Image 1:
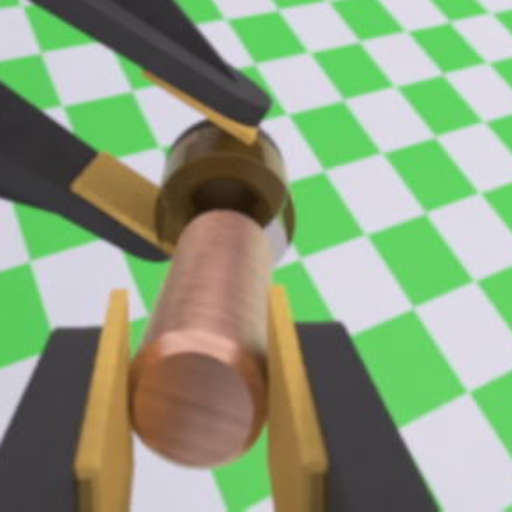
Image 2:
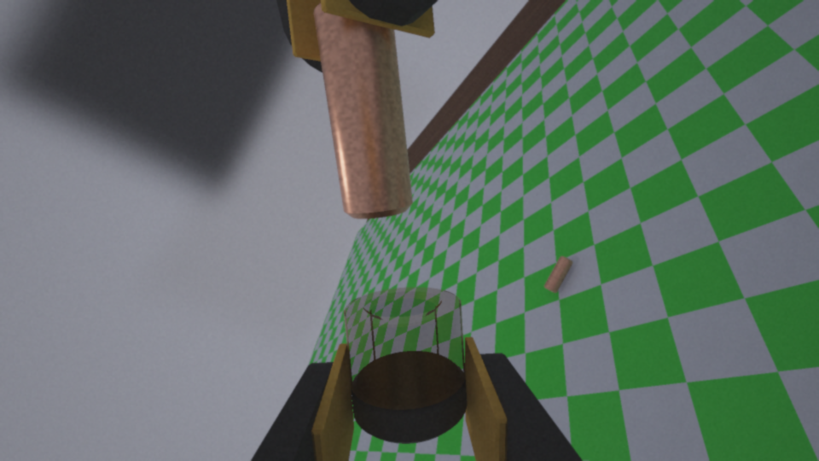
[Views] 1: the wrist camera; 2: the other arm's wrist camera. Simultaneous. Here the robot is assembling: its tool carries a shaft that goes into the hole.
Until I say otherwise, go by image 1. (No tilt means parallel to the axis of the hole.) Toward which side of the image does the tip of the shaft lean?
Right
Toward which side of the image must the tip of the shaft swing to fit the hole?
Left
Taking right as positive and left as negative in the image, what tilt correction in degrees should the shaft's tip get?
-4.4°
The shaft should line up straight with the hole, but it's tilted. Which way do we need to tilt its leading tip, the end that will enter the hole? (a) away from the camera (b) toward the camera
b
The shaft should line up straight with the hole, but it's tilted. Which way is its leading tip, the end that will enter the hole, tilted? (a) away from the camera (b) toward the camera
a
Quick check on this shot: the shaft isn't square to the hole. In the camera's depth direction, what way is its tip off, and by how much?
Away from the camera, 5.4°
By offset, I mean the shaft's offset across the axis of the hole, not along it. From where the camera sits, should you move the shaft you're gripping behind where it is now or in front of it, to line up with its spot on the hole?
Behind
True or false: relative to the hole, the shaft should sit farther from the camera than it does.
True
